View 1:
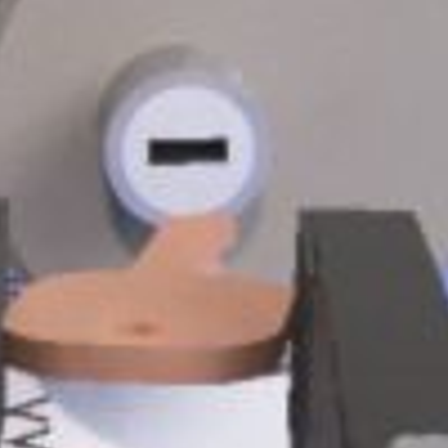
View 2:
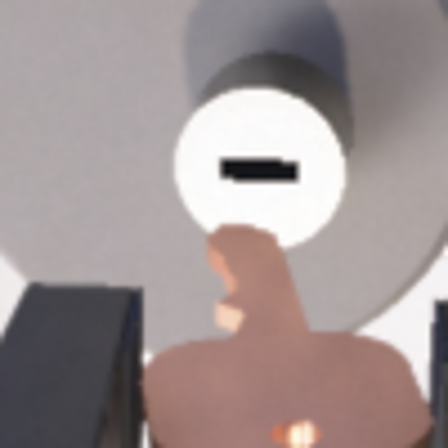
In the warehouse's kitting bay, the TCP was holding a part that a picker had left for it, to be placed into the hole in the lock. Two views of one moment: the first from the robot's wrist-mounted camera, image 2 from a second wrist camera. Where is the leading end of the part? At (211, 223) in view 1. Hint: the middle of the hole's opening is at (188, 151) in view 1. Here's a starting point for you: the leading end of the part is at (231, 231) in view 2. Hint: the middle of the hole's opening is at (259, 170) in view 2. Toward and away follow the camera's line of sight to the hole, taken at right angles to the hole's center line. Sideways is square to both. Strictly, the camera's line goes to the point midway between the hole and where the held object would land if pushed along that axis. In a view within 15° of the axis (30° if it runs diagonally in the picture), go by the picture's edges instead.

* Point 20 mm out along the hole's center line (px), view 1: (209, 200)
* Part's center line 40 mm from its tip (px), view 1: (143, 336)
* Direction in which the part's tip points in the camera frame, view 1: [0.13, -0.26, 0.96]
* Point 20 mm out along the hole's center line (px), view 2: (234, 239)
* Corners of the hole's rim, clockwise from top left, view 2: (217, 156), (300, 158), (301, 183), (218, 182)
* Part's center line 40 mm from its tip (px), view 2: (289, 430)
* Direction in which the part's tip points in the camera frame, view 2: [-0.16, -0.46, 0.87]
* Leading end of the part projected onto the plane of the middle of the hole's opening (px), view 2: (259, 155)
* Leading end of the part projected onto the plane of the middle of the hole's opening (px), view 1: (187, 166)
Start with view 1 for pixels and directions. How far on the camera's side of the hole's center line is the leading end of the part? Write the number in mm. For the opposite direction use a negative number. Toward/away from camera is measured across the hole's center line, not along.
-1.5
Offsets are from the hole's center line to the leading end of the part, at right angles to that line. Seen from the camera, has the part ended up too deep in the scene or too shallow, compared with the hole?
Too deep
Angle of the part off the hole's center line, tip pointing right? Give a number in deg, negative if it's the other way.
12
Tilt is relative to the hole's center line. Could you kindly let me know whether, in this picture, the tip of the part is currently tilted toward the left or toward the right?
The tip is tilted toward the right.
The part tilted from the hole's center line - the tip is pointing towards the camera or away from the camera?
Away
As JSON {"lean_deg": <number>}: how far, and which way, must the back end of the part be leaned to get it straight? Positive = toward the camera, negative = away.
{"lean_deg": -8}
